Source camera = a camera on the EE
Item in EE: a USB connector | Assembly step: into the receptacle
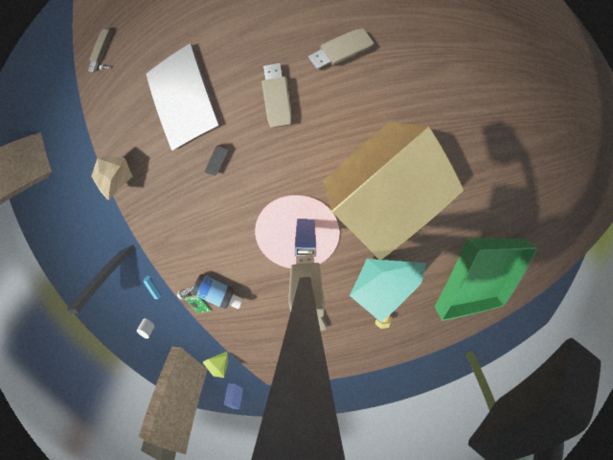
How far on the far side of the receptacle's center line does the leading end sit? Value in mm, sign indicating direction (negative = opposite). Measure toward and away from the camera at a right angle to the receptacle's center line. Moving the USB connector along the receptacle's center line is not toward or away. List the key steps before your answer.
Leading end at (305, 257), receptacle at (305, 251)
Gap along the axis ≈ 6.8 mm
Pushed straight in, it lands at (305, 252)
Its miss has a component of 0.0 px to the far side
Scale that way ≈ 1.19 px/mm
Offset = 0.0 / 1.19 = 0.0 mm
Answer: 0.0
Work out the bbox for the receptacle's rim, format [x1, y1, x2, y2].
[296, 248, 314, 255]
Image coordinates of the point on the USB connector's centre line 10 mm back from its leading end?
(305, 266)
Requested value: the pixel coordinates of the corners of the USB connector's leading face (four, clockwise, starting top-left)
(295, 255), (314, 254), (314, 259), (296, 261)
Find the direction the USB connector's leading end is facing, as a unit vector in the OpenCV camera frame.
[-0.02, -0.45, 0.89]
